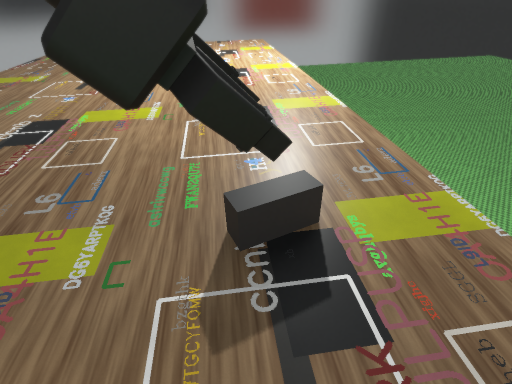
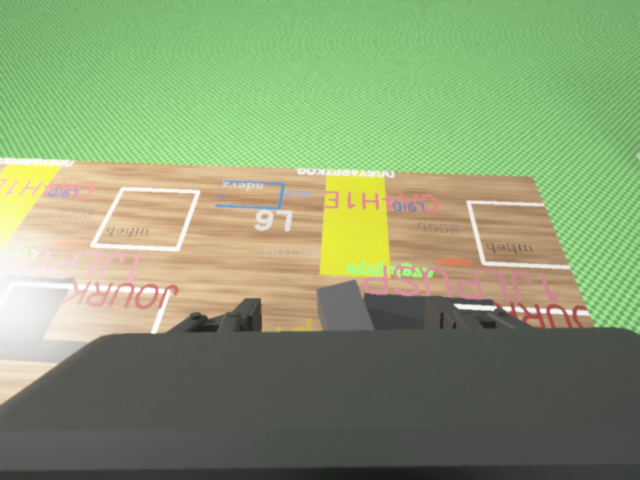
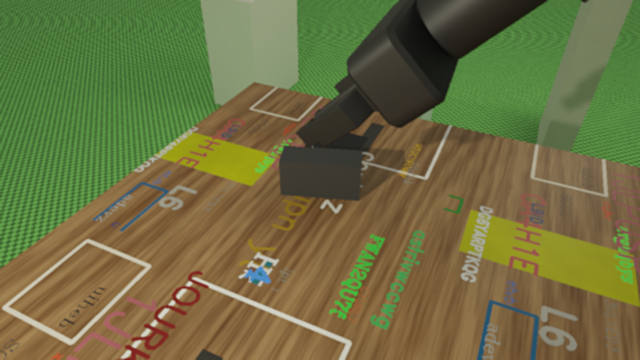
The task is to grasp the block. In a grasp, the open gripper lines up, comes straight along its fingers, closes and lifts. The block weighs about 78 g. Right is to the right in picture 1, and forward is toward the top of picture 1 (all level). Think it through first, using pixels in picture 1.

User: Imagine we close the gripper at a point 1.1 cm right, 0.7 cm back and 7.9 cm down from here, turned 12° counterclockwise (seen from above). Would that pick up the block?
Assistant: Open fingertips: [258, 191] and [302, 244]
Their height above the table: 1.3 cm
Way in: clear.
The fingers overlap it by 4.6 cm from their tips.
Width at the pads: 2.8 cm
Once gripped, the pads press on it head-on.
Weight: about 78 g
Center of mass: [273, 208]
The pads can hold that.
Answer: Yes
